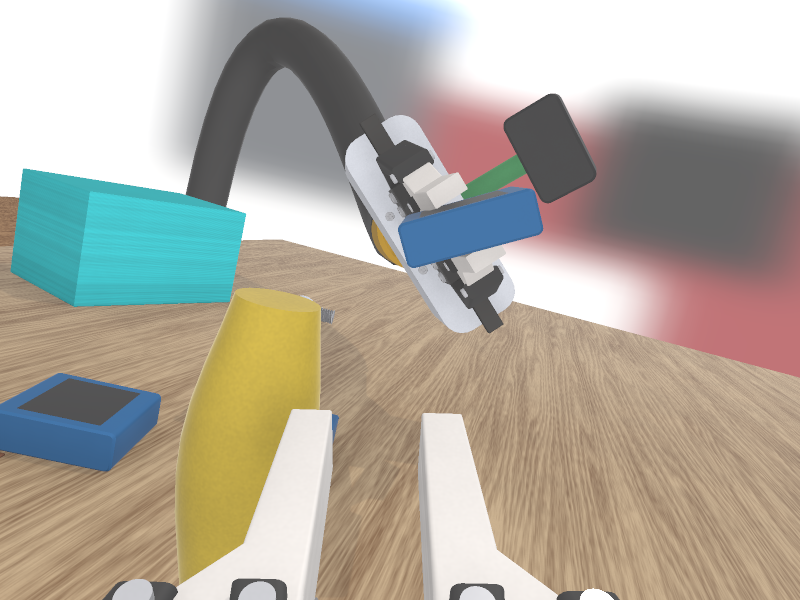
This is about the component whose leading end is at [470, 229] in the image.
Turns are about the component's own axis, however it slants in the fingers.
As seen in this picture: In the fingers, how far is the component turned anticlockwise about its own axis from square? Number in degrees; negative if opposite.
-17
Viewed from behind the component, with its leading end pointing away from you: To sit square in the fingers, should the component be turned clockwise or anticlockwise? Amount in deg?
clockwise, 17 degrees
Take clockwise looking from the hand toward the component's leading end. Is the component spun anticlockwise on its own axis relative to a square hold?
yes
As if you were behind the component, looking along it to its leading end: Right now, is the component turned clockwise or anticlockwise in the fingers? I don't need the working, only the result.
anticlockwise
